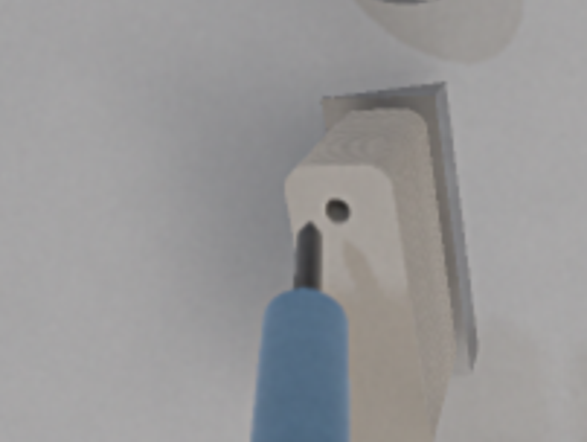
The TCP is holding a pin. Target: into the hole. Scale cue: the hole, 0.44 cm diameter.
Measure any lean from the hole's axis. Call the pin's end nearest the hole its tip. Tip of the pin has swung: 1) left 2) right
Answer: 1
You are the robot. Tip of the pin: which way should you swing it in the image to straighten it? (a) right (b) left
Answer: a
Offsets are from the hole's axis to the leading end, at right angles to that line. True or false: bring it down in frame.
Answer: True
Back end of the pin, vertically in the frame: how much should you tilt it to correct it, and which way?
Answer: 8.1°, up
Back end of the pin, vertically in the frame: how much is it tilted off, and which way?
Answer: 8.1°, down
